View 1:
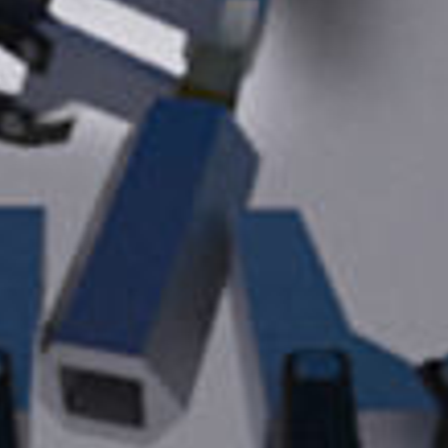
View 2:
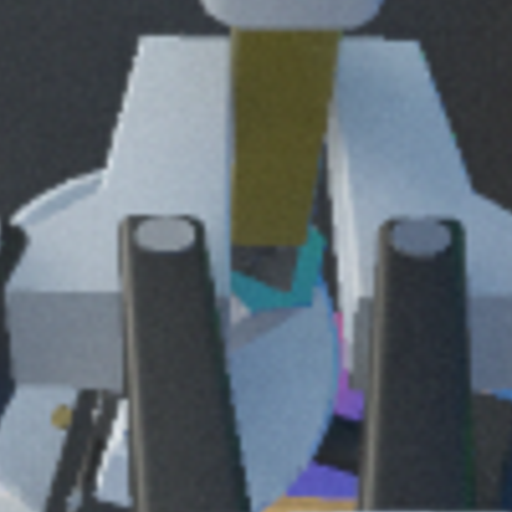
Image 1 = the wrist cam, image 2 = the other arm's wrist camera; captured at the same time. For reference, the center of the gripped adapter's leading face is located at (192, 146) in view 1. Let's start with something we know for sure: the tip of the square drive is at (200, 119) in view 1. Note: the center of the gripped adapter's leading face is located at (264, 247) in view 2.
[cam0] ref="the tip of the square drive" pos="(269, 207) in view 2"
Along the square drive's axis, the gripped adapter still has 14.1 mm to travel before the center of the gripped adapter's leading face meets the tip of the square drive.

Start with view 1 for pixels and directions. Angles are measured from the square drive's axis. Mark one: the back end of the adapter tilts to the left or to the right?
left

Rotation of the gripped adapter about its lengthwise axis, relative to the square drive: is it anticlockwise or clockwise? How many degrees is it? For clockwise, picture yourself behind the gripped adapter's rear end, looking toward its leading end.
14° anticlockwise

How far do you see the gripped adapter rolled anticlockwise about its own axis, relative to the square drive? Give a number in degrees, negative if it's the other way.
14

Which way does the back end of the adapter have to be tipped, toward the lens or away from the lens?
Toward the lens

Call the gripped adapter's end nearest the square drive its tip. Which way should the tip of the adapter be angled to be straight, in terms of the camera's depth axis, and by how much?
Away from the camera, 26°
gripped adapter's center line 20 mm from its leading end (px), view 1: (155, 251)
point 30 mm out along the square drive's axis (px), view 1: (182, 183)
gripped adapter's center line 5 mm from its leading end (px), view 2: (246, 260)
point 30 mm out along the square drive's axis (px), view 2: (261, 285)
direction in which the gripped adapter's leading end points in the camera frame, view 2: [0.44, -0.46, -0.77]
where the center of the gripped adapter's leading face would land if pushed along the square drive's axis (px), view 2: (268, 208)
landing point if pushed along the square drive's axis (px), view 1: (200, 119)

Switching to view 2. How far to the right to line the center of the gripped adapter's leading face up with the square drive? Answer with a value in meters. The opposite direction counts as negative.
0.0001
